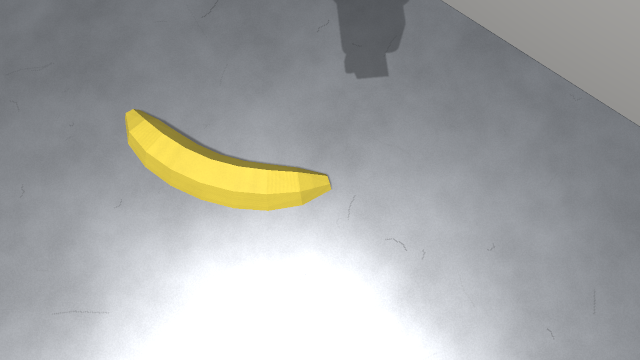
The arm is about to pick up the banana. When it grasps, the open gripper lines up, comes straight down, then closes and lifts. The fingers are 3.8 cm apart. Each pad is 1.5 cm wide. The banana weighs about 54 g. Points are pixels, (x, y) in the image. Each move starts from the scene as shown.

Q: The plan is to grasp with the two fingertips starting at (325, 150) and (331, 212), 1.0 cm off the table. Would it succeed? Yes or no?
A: No

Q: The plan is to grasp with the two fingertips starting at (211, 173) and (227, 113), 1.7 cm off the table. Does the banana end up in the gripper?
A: No
